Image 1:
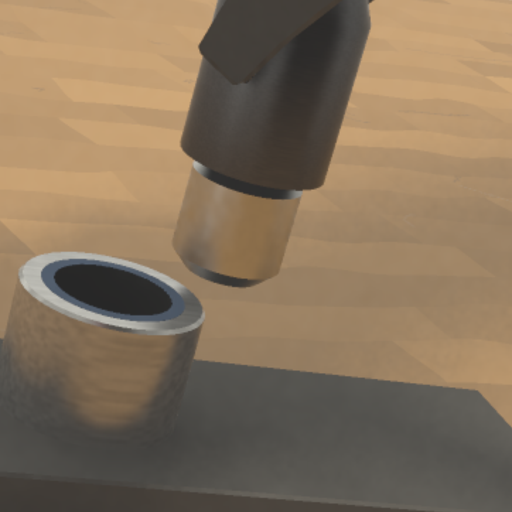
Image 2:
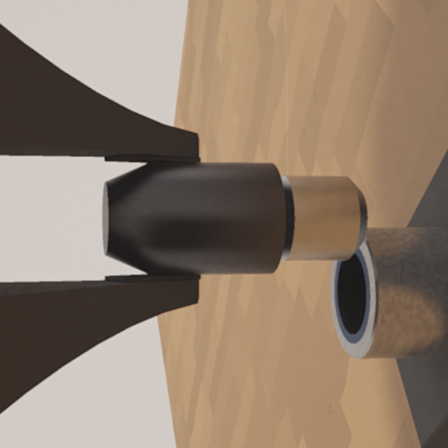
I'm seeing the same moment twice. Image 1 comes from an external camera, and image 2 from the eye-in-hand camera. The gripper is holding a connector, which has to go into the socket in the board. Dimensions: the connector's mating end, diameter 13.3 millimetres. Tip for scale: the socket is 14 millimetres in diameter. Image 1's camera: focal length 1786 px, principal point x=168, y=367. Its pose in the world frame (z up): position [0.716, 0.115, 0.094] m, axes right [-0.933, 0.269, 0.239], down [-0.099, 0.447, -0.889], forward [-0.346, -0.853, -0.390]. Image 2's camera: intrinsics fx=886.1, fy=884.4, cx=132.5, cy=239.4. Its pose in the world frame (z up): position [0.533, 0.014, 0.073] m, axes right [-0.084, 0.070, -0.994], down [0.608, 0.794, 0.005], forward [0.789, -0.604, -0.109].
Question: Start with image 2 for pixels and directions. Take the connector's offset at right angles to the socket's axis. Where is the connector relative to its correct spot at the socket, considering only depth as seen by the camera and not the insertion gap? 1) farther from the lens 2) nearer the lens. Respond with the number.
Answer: 2
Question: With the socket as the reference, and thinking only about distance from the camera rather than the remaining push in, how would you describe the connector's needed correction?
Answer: Further from the camera
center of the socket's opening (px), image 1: x=113, y=289
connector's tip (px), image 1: x=221, y=270
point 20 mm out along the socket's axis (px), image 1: x=154, y=125
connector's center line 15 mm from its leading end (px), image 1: x=254, y=153
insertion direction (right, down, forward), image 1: [-0.24, 0.89, 0.39]
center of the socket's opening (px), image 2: x=351, y=292
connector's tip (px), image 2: x=356, y=218
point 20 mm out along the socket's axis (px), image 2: x=234, y=294
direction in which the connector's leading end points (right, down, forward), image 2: [0.99, 0.00, 0.11]
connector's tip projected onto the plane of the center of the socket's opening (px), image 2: x=370, y=218
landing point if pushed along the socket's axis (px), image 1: x=216, y=287
